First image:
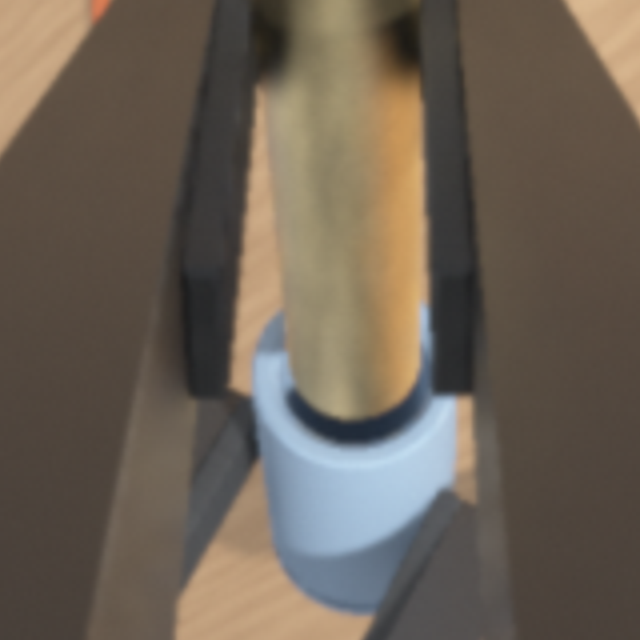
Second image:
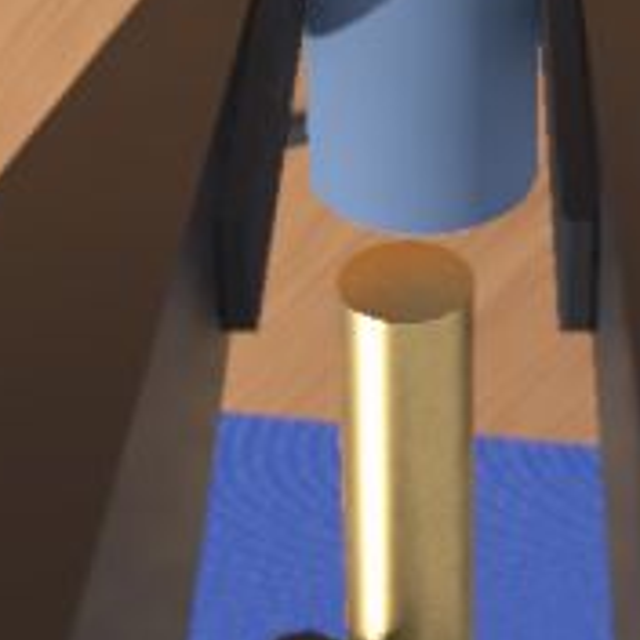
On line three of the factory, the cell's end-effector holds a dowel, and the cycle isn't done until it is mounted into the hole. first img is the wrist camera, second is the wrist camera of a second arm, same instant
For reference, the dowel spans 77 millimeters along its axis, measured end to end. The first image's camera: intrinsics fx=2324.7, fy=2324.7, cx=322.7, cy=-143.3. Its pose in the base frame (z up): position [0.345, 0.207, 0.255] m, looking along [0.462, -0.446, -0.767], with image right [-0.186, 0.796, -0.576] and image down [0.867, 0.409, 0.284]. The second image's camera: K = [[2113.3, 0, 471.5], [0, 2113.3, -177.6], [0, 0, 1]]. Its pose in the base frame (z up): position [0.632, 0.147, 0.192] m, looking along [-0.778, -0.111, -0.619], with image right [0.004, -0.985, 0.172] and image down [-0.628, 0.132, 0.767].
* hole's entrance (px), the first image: (354, 368)
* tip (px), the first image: (353, 356)
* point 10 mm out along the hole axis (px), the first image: (351, 318)
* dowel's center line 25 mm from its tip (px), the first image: (346, 213)
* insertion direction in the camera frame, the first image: [0.03, 0.61, 0.79]
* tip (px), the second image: (405, 281)
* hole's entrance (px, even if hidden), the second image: (423, 172)
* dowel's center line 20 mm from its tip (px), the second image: (408, 473)
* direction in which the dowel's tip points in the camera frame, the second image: [0.00, -0.91, -0.41]
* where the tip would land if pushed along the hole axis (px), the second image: (403, 190)
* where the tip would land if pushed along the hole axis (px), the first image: (356, 400)

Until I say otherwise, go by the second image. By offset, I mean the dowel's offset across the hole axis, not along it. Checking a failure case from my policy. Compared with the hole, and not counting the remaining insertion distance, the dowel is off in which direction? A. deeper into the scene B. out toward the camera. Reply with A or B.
B

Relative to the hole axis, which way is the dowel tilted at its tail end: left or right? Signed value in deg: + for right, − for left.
0
